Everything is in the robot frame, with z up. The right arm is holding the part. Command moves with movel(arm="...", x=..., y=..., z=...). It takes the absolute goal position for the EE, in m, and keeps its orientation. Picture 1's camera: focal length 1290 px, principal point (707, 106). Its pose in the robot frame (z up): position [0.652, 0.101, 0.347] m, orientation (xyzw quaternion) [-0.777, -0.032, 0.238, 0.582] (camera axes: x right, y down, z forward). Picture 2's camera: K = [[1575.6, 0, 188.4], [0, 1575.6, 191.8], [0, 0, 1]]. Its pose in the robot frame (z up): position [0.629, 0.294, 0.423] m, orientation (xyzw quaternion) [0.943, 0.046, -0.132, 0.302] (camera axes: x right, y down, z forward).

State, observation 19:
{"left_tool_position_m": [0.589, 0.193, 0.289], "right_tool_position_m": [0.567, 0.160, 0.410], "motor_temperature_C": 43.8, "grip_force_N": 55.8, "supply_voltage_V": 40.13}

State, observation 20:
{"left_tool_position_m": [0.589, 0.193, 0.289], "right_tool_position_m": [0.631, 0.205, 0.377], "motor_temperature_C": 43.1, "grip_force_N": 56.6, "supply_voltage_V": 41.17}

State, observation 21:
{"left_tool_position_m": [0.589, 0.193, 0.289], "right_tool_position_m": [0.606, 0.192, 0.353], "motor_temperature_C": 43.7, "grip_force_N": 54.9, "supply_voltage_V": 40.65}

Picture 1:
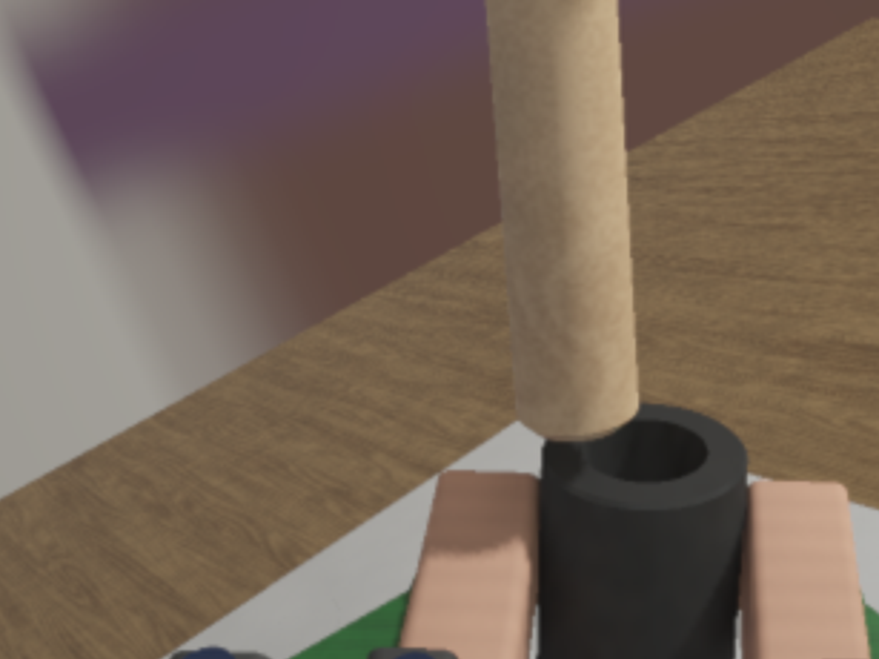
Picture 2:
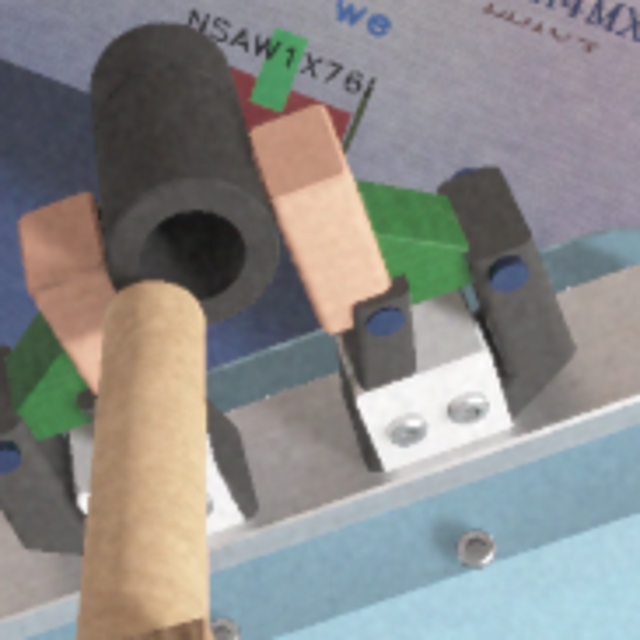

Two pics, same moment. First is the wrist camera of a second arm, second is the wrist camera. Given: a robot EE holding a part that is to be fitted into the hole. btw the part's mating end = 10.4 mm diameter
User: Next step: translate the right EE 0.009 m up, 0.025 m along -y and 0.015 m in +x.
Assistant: movel(arm="right", x=0.621, y=0.167, z=0.362)
